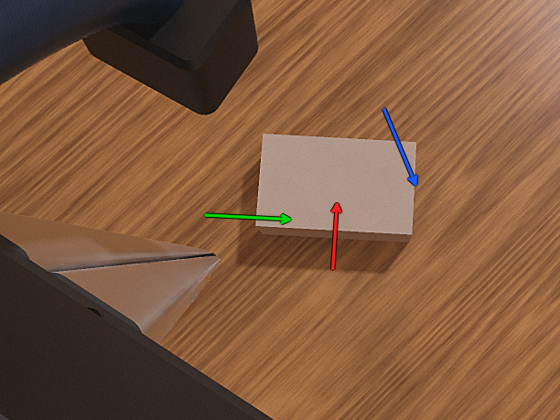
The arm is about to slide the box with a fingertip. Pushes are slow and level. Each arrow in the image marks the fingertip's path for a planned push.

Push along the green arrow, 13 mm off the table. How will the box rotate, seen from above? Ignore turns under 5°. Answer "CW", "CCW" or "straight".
CCW
